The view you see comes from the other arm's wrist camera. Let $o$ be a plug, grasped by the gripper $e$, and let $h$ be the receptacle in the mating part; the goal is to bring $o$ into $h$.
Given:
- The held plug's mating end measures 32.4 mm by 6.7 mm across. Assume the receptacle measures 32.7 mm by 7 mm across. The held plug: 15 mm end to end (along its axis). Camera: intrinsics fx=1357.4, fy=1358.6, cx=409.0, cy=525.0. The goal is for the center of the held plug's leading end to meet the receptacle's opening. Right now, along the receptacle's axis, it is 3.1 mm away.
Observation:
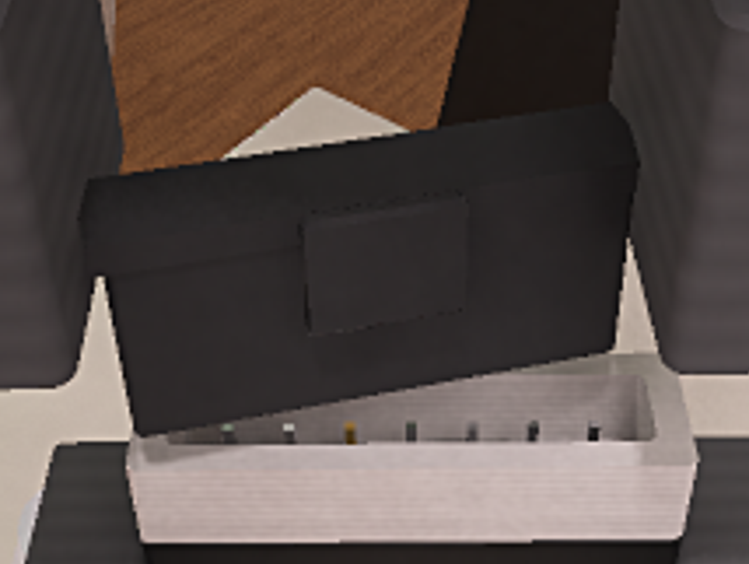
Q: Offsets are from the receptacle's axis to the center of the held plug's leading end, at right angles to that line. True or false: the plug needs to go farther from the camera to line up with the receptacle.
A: False
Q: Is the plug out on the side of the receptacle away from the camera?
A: Yes
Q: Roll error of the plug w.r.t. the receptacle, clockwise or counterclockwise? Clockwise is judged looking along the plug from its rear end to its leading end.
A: Counterclockwise
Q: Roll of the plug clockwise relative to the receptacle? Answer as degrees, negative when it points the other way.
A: -15
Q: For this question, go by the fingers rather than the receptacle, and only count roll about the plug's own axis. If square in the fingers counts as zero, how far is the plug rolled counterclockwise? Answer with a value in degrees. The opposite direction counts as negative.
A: +14
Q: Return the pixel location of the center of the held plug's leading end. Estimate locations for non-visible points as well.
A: (372, 365)
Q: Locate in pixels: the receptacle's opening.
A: (411, 409)
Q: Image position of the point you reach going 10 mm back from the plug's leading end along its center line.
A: (368, 237)
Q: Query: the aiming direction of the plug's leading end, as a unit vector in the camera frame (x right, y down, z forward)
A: [0.01, 0.70, 0.71]
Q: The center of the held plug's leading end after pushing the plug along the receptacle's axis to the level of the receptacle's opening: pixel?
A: (373, 401)
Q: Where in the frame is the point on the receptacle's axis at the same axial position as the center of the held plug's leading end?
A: (411, 373)
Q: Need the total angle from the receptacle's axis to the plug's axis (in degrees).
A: 0 degrees
